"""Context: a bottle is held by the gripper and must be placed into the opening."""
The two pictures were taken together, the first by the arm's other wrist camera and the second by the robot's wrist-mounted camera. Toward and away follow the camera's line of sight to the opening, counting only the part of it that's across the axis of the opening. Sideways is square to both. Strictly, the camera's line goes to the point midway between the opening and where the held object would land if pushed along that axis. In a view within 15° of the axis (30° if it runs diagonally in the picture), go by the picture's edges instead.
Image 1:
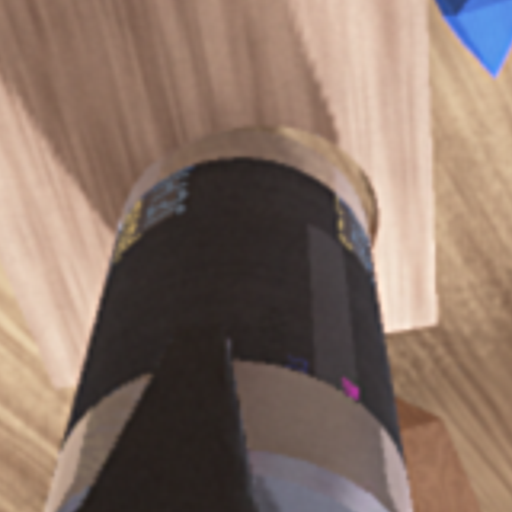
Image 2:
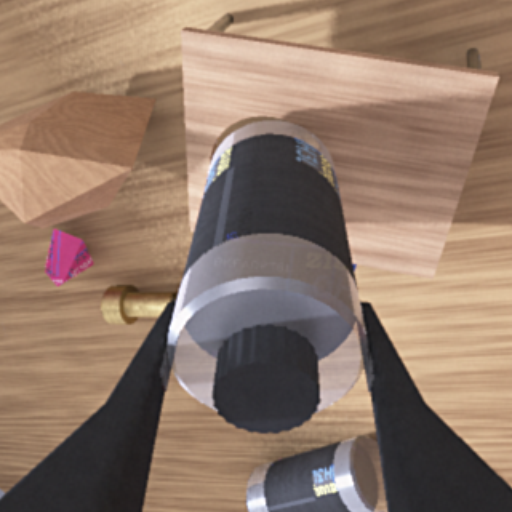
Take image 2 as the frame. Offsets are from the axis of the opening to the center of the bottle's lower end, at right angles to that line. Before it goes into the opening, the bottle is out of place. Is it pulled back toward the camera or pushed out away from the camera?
Pulled back

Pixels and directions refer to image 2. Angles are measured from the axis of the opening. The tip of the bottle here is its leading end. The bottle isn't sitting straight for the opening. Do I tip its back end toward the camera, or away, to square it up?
Away

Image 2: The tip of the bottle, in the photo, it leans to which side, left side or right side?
left

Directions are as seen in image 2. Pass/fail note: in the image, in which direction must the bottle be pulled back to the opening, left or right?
Left

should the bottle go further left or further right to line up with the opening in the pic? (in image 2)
further left
